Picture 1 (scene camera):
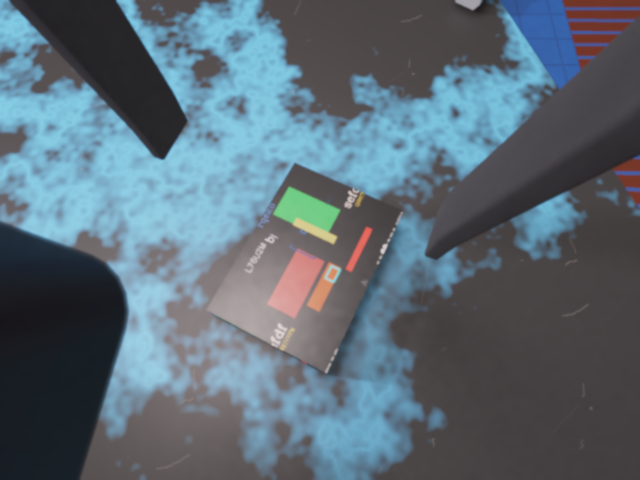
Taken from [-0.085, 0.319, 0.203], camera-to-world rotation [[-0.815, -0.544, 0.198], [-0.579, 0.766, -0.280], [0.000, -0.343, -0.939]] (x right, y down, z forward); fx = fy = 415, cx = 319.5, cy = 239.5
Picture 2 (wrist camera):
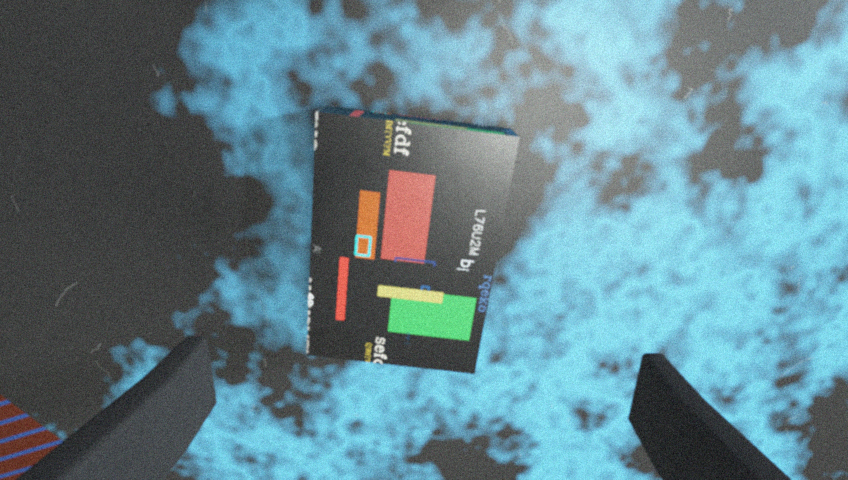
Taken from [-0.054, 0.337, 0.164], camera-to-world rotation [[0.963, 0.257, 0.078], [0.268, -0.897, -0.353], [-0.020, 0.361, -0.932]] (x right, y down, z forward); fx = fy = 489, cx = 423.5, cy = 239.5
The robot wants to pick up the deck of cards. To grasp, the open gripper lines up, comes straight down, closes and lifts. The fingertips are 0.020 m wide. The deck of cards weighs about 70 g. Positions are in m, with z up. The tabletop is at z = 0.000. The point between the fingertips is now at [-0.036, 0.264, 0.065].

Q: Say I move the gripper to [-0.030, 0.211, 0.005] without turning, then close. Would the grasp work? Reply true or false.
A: false

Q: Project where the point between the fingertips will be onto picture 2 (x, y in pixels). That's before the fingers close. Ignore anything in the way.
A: [405, 394]

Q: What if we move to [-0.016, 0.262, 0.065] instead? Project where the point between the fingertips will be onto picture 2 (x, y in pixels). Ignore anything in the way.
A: [497, 405]

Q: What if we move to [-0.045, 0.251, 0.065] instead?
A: [377, 411]

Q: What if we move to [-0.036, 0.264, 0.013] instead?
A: [427, 284]

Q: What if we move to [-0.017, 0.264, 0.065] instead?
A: [499, 398]

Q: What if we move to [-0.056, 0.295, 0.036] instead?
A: [386, 206]
